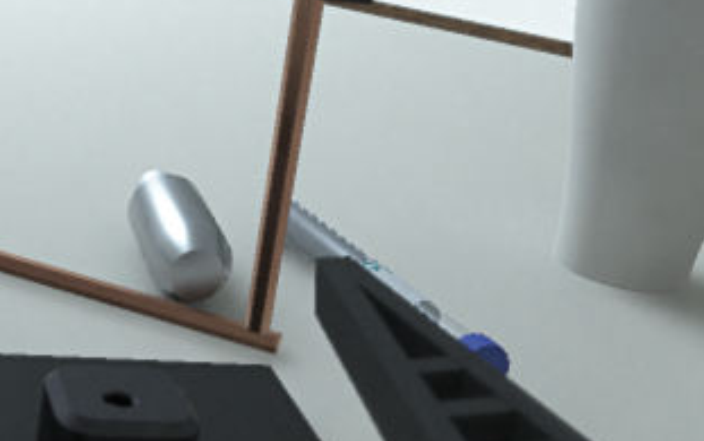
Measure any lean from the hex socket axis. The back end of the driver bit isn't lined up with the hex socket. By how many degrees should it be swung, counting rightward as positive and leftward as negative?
+2°

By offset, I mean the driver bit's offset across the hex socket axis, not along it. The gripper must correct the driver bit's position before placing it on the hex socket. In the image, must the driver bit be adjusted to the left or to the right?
To the left

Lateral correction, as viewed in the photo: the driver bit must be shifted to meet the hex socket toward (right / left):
Left

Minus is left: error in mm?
19.2 mm

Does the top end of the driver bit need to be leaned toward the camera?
No

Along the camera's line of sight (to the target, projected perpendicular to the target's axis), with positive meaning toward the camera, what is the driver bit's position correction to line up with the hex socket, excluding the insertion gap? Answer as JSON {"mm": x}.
{"mm": 33.1}

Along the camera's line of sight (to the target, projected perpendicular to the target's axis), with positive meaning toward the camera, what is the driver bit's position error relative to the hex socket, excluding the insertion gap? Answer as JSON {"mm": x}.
{"mm": -33.1}
